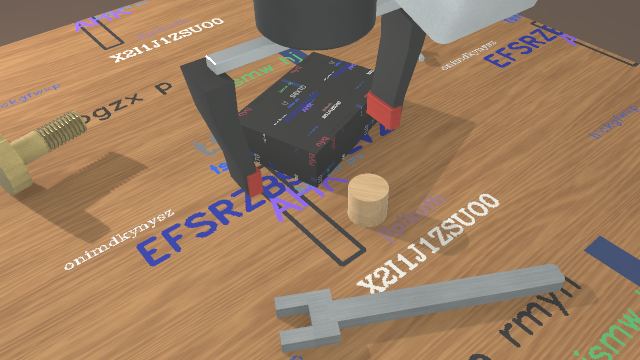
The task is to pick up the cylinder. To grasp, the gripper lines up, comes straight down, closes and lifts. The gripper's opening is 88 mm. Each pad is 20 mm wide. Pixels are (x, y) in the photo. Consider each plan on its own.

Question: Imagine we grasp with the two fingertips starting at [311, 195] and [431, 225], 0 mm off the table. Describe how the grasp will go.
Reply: A finger hits the box on the way in.

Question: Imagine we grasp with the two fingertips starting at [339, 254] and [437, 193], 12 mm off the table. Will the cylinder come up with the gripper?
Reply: No

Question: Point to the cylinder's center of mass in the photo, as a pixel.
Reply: [367, 200]

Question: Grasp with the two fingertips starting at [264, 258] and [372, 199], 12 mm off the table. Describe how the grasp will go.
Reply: A finger hits the cylinder on the way in.

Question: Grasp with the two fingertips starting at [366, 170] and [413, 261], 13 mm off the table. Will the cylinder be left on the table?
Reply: No.

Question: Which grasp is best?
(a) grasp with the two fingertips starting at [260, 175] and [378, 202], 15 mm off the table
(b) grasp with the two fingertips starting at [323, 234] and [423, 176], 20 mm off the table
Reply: (b)

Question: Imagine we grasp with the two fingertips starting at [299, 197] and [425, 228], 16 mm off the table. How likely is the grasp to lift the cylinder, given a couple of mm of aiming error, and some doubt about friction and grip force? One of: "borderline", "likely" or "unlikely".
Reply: borderline
